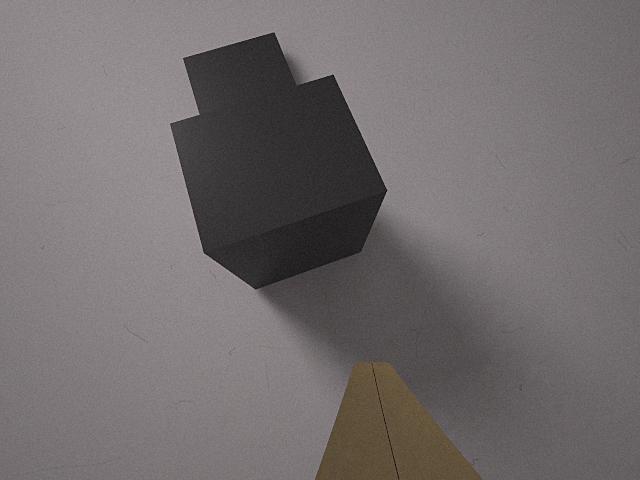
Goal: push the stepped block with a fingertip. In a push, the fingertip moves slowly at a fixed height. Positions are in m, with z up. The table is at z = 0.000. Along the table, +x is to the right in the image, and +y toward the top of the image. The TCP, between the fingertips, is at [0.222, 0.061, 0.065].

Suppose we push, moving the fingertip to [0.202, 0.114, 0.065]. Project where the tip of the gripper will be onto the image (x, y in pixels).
[303, 193]

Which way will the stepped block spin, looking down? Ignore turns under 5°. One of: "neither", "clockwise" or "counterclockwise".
neither

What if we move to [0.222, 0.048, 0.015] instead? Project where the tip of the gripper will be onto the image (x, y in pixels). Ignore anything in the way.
[355, 390]

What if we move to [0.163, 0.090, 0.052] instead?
[191, 273]

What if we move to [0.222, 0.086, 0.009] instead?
[351, 300]

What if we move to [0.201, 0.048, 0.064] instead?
[296, 416]
